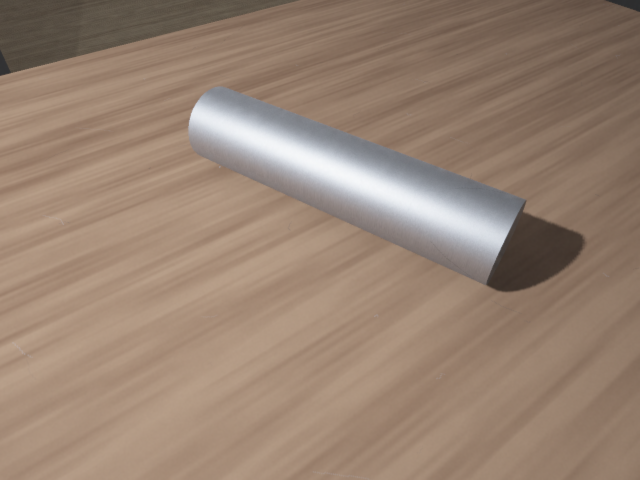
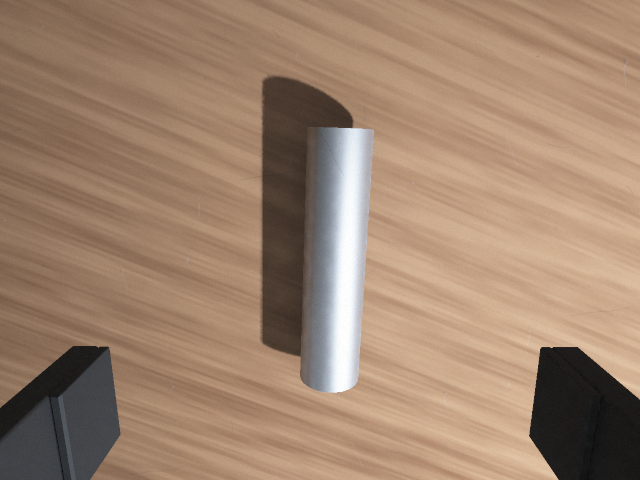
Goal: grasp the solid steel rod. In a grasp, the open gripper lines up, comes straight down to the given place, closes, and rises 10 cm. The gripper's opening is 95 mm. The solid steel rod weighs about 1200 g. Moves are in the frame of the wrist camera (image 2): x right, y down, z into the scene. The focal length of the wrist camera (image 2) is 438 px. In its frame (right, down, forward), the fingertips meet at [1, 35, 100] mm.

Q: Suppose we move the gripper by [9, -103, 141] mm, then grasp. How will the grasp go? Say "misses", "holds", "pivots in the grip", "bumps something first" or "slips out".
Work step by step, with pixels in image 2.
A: Open fingertips: [251, 116] and [424, 116]
Their height above the table: 14 mm
Way in: clear.
The fingers overlap it by 23 mm from their tips.
Width at the pads: 36 mm
Once gripped, the pads press on it head-on.
Weight: about 1200 g
Center of mass: [334, 260], 74 mm horizontally from the middle of where it's gripped
That's more twist than the pads can resist.
Answer: pivots in the grip
